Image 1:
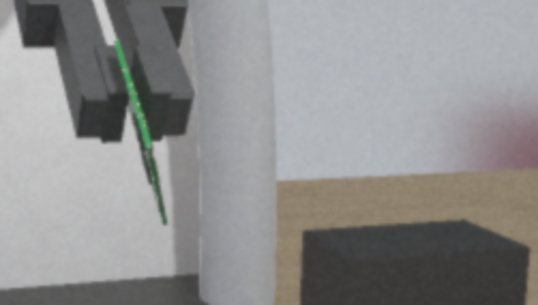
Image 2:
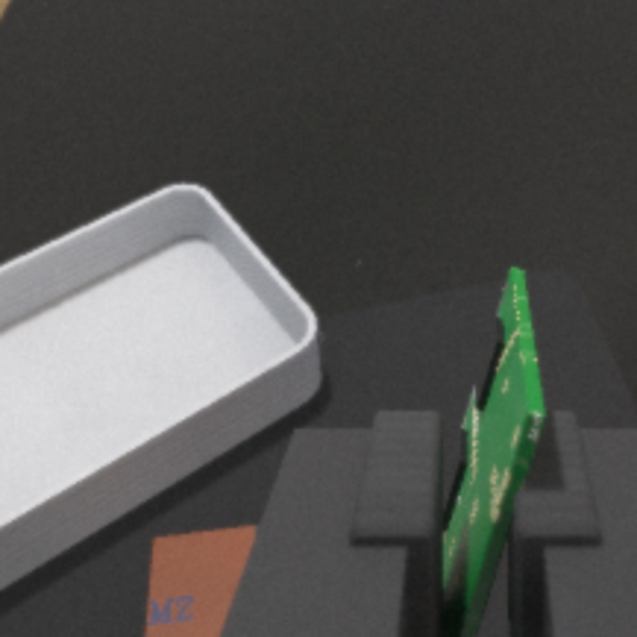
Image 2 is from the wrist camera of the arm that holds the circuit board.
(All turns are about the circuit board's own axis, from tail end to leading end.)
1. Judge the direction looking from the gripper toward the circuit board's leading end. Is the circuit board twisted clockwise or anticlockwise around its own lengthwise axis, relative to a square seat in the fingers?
Clockwise
